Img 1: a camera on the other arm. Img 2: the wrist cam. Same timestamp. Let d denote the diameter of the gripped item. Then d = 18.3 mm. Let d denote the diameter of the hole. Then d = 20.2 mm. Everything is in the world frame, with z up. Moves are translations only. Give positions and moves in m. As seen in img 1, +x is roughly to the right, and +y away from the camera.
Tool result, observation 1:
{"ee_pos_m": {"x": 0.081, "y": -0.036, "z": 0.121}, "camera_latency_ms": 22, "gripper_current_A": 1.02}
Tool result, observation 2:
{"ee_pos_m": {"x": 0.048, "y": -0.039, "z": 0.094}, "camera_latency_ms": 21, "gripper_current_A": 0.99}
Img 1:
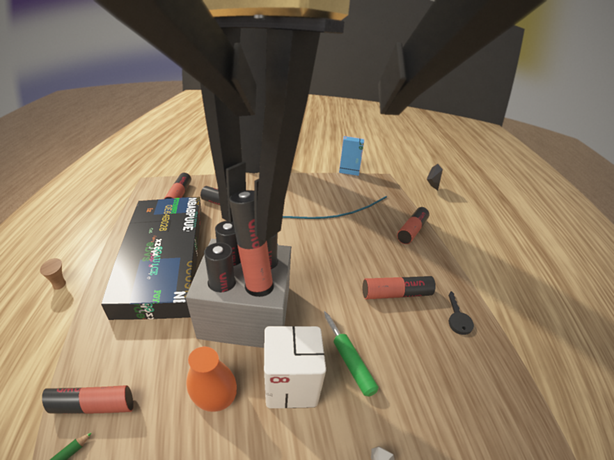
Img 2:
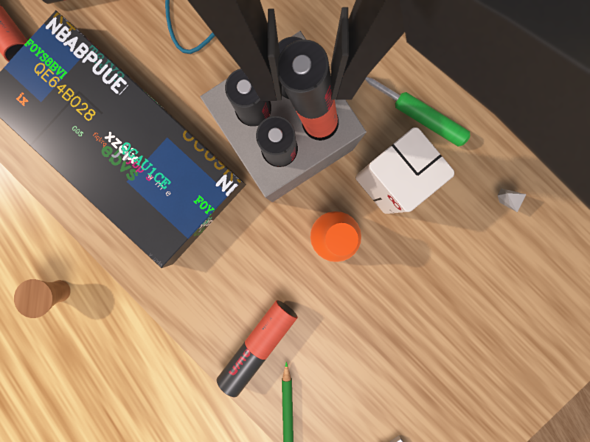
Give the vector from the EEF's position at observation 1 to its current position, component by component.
{"x": -0.033, "y": -0.003, "z": -0.027}
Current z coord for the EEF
0.094 m
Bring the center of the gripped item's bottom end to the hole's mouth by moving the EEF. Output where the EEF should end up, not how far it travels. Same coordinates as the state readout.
{"x": 0.048, "y": -0.039, "z": 0.092}
